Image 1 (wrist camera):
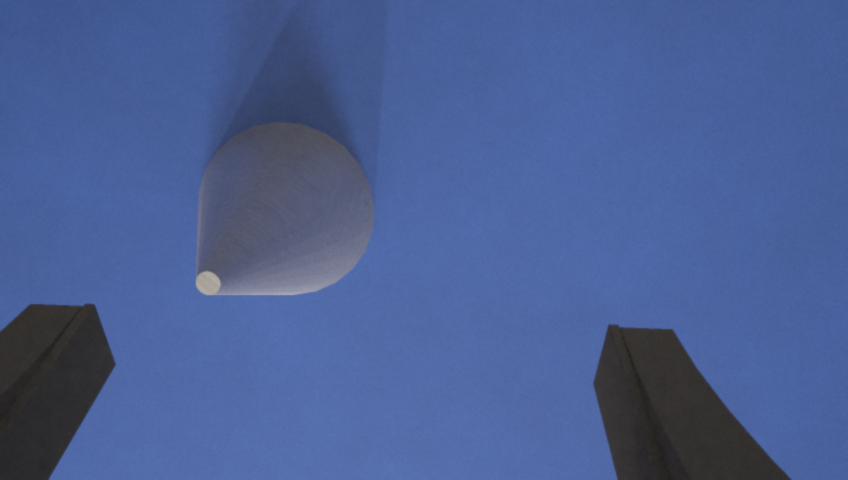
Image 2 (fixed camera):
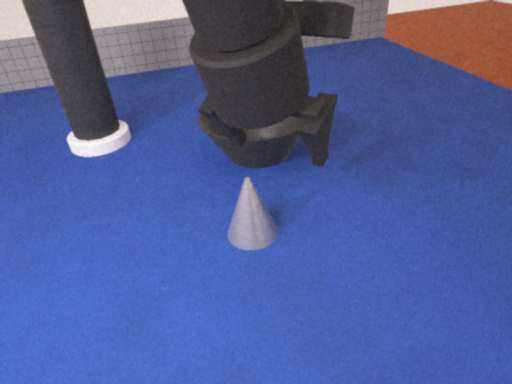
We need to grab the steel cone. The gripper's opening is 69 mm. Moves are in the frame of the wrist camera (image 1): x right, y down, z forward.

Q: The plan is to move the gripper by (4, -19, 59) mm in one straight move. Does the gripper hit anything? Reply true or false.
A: true

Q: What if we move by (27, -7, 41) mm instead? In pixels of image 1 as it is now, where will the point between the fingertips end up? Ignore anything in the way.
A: (507, 278)

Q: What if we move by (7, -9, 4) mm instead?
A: (406, 275)
